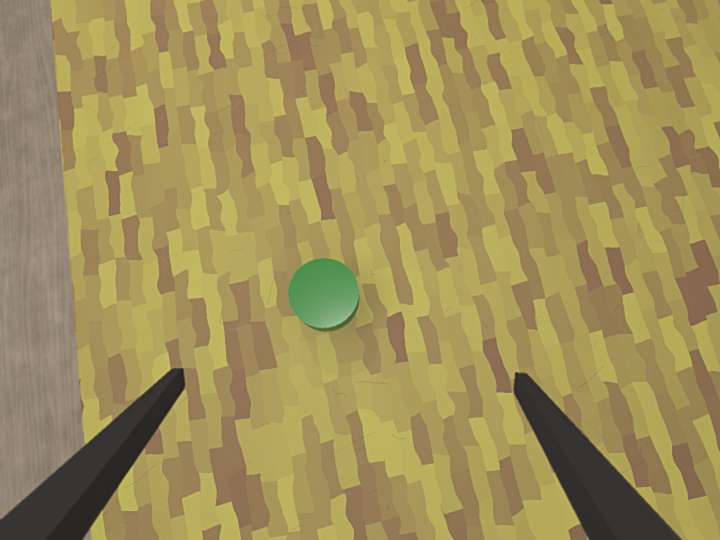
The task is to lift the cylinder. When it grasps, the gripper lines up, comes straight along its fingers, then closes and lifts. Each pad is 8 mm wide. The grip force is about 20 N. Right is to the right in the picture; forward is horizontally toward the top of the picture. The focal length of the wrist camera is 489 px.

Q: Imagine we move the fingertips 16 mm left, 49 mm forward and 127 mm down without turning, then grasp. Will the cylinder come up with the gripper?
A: Yes

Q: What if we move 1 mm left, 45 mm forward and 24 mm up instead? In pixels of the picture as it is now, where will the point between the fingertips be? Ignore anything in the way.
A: [341, 228]

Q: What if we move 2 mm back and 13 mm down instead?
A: [349, 385]

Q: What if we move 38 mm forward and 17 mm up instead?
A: [346, 254]

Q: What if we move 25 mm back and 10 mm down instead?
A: [349, 455]

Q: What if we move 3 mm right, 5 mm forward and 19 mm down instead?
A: [358, 364]

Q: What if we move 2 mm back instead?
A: [348, 383]

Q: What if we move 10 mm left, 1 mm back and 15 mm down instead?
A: [322, 381]
